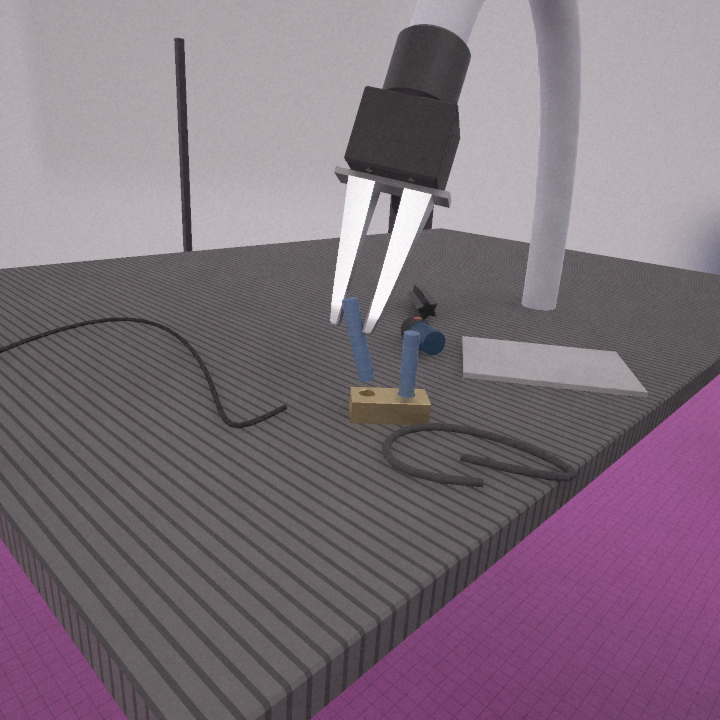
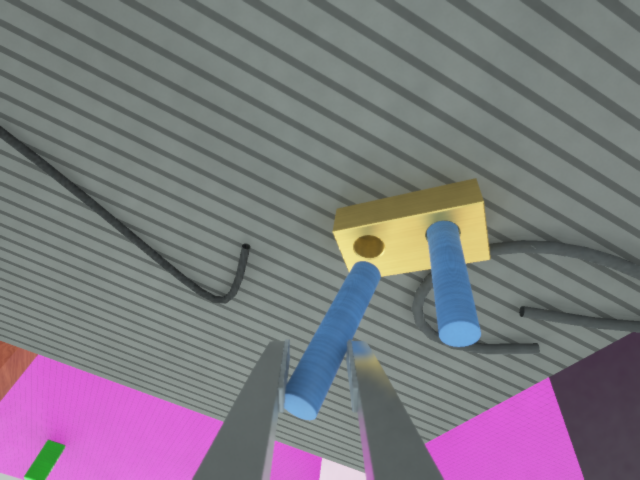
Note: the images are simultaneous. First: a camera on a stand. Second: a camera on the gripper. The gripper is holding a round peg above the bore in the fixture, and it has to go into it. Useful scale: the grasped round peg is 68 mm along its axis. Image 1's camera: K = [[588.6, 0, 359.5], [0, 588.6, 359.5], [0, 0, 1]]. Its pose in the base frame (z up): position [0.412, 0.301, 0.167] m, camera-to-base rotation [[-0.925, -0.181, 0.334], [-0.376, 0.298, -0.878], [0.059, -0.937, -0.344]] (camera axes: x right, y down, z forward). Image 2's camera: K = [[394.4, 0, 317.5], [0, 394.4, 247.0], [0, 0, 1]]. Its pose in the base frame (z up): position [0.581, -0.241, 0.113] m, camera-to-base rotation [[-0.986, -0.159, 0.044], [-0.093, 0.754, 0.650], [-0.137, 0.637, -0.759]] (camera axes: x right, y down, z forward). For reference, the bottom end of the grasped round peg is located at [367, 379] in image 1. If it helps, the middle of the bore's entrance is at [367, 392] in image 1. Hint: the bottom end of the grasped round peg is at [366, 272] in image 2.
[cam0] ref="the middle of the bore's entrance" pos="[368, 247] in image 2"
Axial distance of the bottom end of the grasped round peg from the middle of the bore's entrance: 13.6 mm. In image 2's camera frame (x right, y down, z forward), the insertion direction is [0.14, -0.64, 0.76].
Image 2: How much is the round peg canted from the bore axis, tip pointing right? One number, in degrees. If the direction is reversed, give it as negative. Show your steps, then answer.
Tip at [366, 272]
50 mm back along its center line: [320, 362]
If it were straight, that would be at [359, 372]
The difference has a component of 40.4 px left
At about 2.9 px/mm, that's 40.4 / 2.9 = 13.9 mm
Its rear end leans asin(13.9 / 50) = 16° that way, so its tip points right
Answer: 16
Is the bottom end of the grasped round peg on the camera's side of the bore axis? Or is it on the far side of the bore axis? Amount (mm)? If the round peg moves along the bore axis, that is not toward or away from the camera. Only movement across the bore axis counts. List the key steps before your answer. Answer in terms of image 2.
Image 2: tip at [366, 272], bore at [368, 247]
Image 1: tip at [367, 379], bore at [367, 392]
Let g be the gap along the axis, d the offset away from image 2's camera, and s the offset to the right in image 2
s ≈ -0.4 mm
In image 2 it looks 11.0 mm out along the axis: 0.64 g + 0.77 d = 11.0
In image 1 it looks 11.3 mm out along the axis: 0.92 g - 0.39 d - 0.09 s = 11.3
Solving: g = 13.5 mm, d = 3.0 mm
Answer: 3.0 mm to the far side
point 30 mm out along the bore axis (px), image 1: [369, 359]
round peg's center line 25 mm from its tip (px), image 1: [360, 350]
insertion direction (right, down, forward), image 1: [-0.06, 0.94, 0.34]
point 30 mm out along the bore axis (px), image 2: [366, 295]
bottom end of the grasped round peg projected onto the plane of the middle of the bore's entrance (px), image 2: [367, 252]
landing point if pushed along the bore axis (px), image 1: [365, 394]
